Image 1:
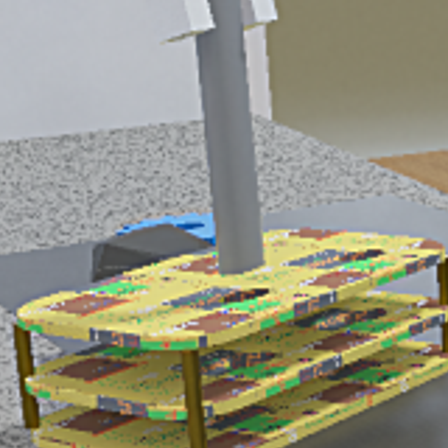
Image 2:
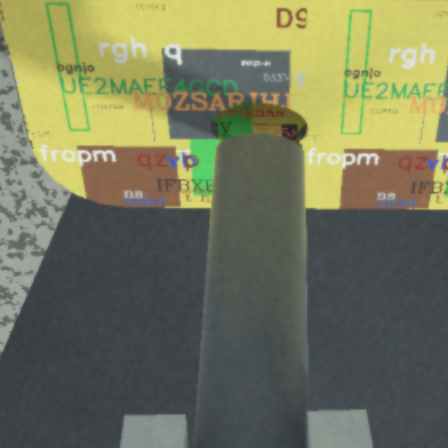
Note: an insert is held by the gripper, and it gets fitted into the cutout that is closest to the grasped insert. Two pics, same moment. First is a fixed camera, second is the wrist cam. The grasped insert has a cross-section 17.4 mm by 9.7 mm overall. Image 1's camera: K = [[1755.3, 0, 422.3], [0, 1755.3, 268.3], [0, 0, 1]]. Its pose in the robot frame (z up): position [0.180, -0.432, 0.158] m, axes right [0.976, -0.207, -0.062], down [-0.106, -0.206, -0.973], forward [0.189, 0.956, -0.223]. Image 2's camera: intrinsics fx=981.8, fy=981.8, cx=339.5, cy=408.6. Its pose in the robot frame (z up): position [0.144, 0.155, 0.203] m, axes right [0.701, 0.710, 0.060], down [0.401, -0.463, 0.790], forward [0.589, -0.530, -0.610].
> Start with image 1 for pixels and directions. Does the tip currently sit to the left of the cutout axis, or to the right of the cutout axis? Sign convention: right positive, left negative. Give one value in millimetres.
0.1

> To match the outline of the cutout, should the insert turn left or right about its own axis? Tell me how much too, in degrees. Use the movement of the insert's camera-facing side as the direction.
0.0 deg

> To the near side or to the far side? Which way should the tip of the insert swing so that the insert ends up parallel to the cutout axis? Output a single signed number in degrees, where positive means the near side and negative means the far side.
1.8

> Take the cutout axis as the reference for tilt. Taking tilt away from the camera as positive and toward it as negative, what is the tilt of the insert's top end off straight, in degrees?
-1.8°

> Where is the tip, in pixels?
(242,268)

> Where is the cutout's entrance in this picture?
(244,295)

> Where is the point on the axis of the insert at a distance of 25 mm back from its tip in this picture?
(234,184)

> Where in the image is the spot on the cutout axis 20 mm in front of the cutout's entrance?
(238,228)

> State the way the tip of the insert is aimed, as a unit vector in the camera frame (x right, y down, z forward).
[0.07, 0.96, 0.25]

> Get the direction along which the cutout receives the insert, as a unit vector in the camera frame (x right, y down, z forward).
[0.06, 0.97, 0.22]

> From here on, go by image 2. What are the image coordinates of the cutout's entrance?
(259,127)

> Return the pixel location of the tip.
(260,154)

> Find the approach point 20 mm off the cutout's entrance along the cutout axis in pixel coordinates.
(260,194)

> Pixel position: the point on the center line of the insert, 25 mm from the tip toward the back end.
(257,244)

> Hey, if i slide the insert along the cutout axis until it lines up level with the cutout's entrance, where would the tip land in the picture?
(259,128)

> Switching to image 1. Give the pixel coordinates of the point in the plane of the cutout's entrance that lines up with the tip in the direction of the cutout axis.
(244,295)
